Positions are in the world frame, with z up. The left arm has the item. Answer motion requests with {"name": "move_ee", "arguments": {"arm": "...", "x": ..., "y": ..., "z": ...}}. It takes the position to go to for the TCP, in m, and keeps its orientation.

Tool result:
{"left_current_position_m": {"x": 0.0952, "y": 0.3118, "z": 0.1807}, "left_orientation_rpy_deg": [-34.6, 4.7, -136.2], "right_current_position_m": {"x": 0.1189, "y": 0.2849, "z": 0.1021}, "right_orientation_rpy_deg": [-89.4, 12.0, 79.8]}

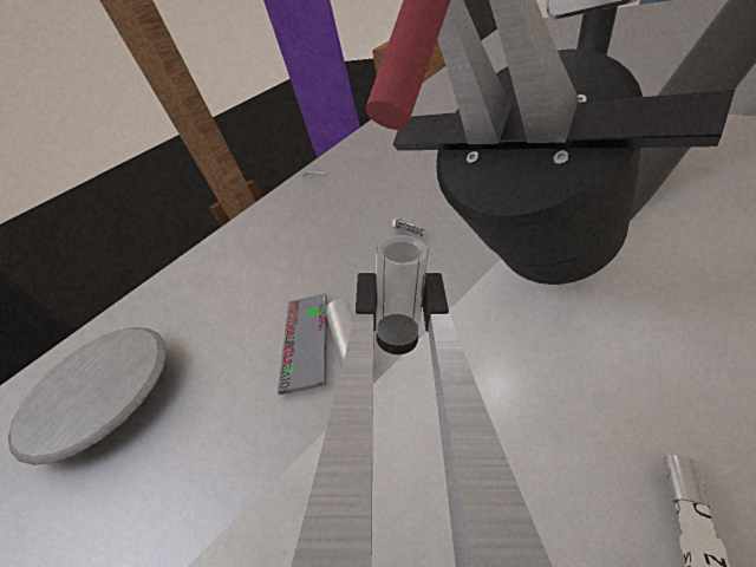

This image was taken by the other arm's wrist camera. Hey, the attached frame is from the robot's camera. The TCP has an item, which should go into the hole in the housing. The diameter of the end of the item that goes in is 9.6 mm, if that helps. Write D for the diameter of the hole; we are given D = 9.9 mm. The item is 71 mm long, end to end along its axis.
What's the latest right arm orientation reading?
[-89.4, 12.0, 79.8]
